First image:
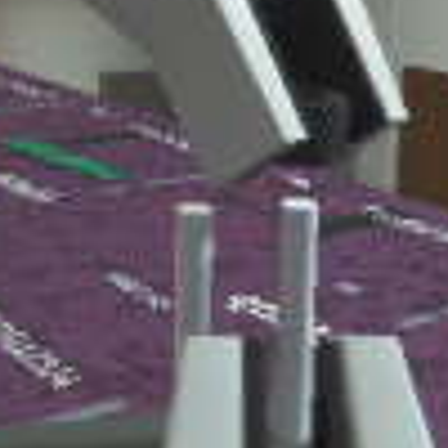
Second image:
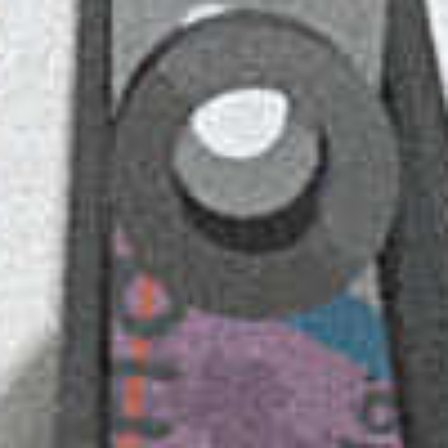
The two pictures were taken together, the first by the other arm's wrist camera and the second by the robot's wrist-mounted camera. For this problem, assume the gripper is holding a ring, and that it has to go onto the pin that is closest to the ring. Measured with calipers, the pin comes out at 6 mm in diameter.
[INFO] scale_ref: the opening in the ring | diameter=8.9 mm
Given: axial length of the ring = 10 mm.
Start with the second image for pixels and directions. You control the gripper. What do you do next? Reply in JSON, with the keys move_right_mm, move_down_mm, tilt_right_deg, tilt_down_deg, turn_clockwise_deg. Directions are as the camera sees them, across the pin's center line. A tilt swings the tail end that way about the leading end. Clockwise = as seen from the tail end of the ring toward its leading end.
{"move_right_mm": 0.0, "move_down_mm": -0.7, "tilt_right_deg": 0, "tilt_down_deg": 0, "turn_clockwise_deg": 0}
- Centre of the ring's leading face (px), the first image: (298,155)
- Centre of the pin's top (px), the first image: (299,203)
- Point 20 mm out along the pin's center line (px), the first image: (304,85)
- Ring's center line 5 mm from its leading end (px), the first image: (299,125)
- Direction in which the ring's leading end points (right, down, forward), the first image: [-0.02, 0.97, 0.25]
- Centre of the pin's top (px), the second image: (238,109)
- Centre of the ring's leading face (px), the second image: (244,141)
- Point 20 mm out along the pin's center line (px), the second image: (256,165)
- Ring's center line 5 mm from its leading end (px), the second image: (249,156)
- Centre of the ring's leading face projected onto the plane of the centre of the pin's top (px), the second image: (237,120)
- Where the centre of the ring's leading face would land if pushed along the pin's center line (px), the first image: (296,202)
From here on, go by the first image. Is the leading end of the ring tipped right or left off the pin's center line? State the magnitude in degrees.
0°
